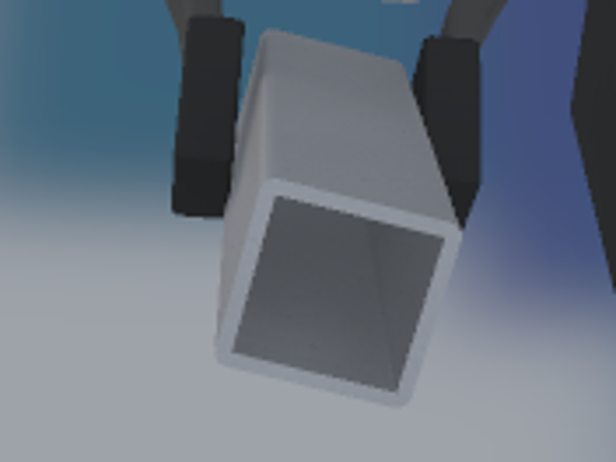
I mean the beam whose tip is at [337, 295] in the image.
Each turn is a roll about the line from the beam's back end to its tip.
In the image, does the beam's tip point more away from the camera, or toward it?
toward
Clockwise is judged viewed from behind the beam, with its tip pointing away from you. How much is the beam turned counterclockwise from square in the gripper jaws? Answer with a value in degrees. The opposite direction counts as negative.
10
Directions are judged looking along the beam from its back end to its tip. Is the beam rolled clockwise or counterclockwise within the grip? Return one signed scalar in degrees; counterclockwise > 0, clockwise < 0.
10
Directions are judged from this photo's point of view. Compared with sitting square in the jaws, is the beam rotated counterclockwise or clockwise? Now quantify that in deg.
clockwise, 10°
